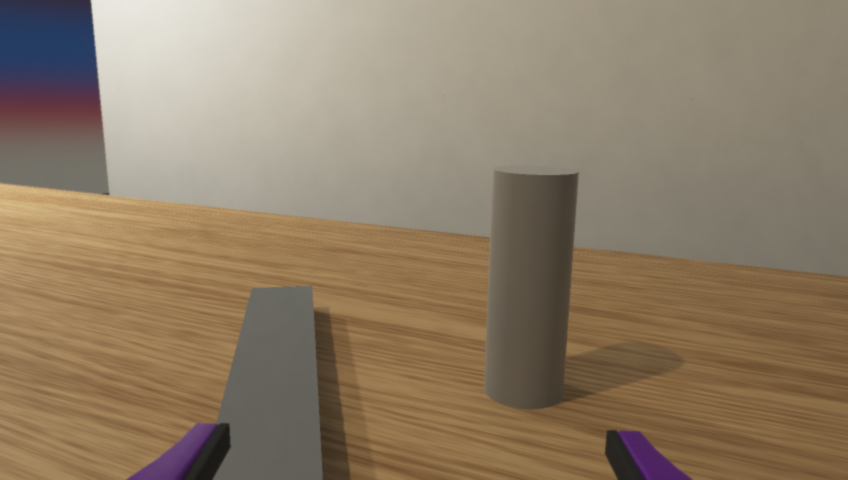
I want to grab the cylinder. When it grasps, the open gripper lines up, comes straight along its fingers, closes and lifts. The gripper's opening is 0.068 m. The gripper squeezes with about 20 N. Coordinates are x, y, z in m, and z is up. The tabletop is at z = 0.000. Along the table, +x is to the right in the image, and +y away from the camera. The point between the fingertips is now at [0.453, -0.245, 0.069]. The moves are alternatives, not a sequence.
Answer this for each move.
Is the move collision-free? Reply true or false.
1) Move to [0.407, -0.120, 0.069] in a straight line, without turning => true
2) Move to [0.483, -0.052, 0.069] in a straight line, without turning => false
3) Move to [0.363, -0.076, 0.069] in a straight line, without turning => true
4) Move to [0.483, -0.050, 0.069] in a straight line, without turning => false
